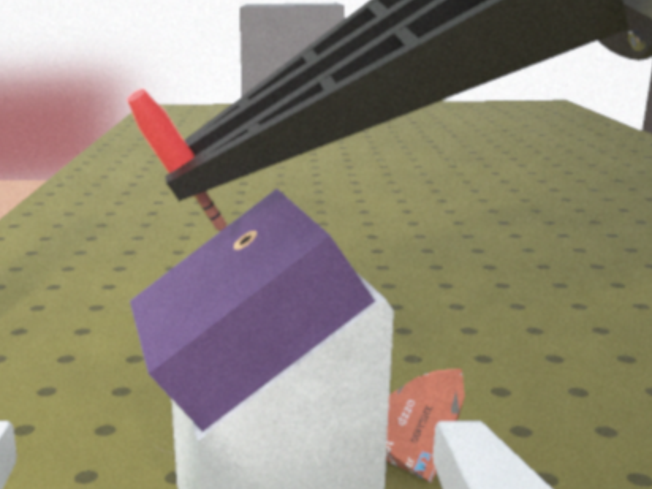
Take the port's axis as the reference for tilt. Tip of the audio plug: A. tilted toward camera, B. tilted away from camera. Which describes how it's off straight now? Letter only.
B
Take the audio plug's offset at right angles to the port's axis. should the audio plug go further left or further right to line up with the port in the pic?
further right
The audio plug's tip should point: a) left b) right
b
